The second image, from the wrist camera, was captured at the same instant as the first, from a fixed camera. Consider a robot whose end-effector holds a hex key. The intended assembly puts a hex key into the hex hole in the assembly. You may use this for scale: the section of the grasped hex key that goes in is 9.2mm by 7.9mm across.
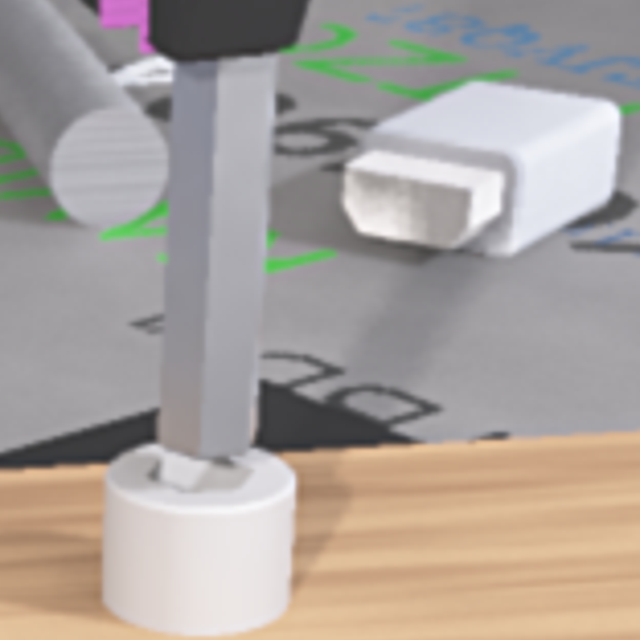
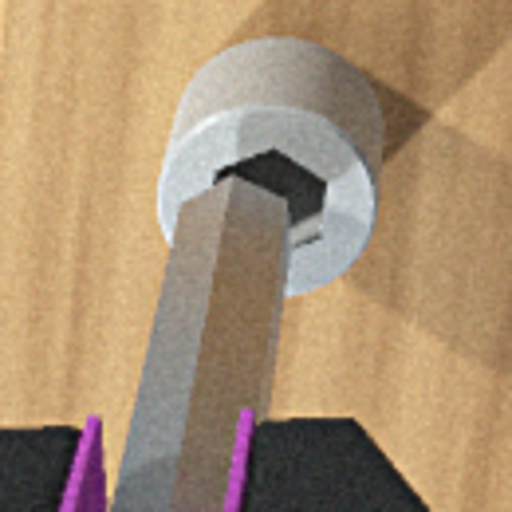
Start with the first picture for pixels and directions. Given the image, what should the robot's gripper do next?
Roll the hex key 9° clockwise, as seen from its back end. Move the hex key 2.0 mm away from the camera. Then slide it straight in.
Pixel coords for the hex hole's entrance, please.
[200, 473]
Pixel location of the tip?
[206, 445]
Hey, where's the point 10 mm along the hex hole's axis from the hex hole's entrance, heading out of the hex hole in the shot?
[204, 366]
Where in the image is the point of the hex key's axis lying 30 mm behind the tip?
[223, 104]
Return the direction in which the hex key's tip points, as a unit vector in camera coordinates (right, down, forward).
[0.00, 0.88, 0.48]
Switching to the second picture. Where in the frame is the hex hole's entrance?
[267, 205]
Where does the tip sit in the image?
[236, 225]
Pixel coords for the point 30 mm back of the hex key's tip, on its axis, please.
[190, 478]
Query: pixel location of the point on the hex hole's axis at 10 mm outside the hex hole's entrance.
[256, 275]
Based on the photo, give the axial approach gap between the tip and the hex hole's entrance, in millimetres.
3.5 mm
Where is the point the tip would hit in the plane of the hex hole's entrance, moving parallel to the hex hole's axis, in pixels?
[240, 201]
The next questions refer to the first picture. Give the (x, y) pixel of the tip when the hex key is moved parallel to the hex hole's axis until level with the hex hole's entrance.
[204, 482]
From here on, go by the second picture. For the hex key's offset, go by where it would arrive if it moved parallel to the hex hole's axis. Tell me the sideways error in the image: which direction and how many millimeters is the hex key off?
Left, 2.1 mm
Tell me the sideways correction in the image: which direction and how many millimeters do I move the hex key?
Right, 2.1 mm
